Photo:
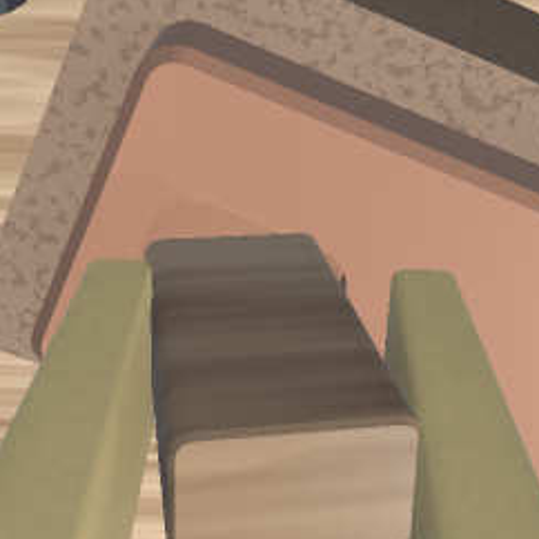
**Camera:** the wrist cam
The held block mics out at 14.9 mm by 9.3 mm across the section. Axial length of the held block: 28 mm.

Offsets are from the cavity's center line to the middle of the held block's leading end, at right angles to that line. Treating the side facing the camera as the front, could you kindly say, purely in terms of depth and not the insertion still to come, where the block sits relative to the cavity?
In front of it
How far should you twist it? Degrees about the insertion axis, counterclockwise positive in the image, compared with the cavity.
-21
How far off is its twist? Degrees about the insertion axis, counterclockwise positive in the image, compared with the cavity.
+21
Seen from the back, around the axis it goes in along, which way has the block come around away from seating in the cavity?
Counterclockwise
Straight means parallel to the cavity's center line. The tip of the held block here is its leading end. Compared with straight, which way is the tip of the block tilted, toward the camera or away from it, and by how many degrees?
Away from the camera, 2°
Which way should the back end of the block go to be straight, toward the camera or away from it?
Away from the camera, by 2°.
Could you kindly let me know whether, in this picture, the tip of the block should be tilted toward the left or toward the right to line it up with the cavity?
The tip should be tilted toward the right.
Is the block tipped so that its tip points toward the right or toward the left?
Its tip points toward the left.
